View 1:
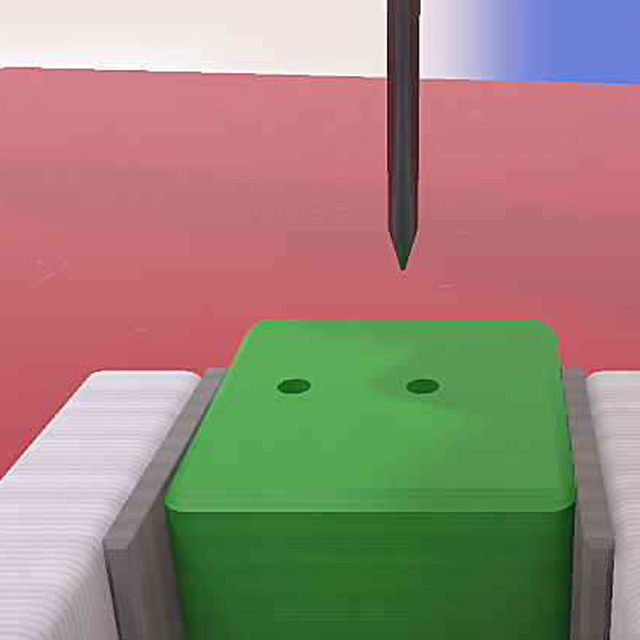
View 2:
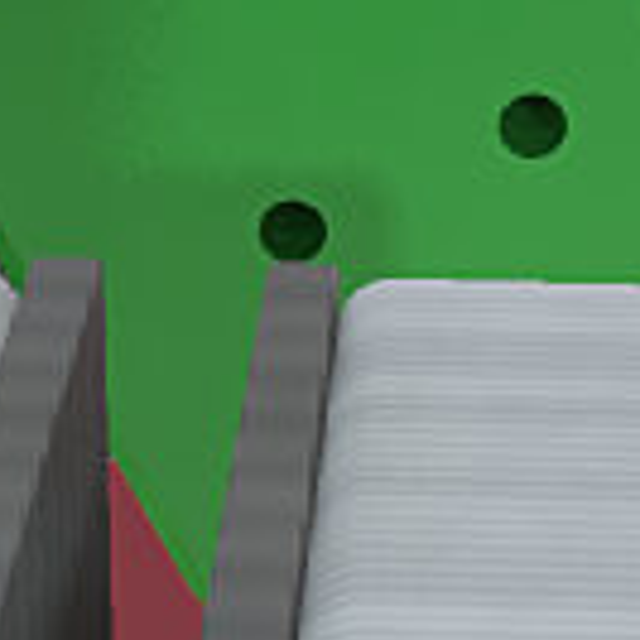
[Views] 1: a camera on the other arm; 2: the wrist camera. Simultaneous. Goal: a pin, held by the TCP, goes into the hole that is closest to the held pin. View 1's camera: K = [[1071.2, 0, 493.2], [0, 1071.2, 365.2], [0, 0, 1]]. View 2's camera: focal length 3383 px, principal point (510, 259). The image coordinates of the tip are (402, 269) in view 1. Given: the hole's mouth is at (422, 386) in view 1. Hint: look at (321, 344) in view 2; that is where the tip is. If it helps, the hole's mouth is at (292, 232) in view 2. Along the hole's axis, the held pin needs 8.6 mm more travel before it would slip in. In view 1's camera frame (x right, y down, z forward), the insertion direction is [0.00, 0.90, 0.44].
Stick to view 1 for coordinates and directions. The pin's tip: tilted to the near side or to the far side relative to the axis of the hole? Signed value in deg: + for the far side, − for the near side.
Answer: +1
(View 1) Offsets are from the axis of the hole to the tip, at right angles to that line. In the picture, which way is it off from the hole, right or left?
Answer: left
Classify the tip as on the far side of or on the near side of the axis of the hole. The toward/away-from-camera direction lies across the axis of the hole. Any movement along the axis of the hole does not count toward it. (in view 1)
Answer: Far side
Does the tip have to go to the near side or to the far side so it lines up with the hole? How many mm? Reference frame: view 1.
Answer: Near side, 1.1 mm
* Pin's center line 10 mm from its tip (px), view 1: (403, 126)
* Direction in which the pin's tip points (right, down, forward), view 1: [-0.04, 0.89, 0.46]
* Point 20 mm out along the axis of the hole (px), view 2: (247, 495)
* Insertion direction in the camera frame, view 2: [0.01, -0.40, 0.92]
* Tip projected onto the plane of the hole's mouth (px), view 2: (336, 242)
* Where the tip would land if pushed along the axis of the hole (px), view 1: (407, 380)
